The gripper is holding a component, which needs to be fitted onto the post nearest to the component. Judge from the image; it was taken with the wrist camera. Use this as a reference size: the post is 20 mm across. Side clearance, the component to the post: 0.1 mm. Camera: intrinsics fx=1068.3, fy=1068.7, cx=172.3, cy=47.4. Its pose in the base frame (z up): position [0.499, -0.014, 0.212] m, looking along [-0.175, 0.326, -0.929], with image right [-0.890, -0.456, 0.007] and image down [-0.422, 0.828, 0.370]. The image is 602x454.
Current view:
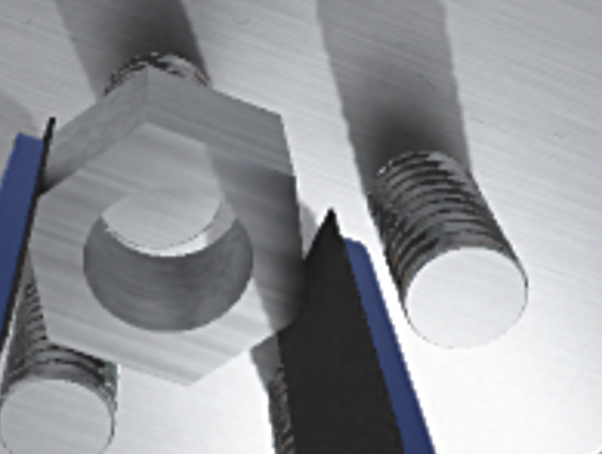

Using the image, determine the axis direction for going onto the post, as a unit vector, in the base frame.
[0.00, 0.00, -1.00]
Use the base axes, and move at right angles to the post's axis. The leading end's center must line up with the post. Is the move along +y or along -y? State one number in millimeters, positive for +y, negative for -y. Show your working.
Move right ≈ -1.4 mm, along [-0.89, -0.45, 0.00]
Move to the far side ≈ 6.5 mm, along [-0.45, 0.89, 0.00]
y: -1.4 × -0.45 + 6.5 × 0.89 = 6.4 mm
Final answer: +6.4
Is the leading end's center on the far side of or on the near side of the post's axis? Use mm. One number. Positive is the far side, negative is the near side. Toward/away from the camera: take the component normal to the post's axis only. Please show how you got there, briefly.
Leading end at (167, 190), post at (157, 193)
Gap along the axis ≈ 10.8 mm
Pushed straight on, it lands at (167, 153)
Its miss has a component of 40.1 px to the near side
Scale that way ≈ 6.16 px/mm
Offset = 40.1 / 6.16 = 6.5 mm
Final answer: -6.5
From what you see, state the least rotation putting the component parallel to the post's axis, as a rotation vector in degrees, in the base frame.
[0, 0, 0]
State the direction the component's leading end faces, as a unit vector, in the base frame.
[0.00, 0.00, -1.00]
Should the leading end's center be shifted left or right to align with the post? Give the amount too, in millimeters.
left, 1.4 mm
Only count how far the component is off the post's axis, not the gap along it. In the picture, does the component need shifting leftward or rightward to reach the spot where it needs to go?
It needs shifting leftward.
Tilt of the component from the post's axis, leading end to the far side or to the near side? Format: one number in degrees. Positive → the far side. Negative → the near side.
0
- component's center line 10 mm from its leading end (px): (168, 230)
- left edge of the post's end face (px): (95, 193)
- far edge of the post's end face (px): (157, 247)
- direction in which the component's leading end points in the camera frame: [-0.01, -0.37, 0.93]
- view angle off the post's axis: 29 degrees
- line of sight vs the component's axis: 29 degrees
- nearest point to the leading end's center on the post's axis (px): (157, 233)
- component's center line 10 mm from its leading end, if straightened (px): (168, 230)
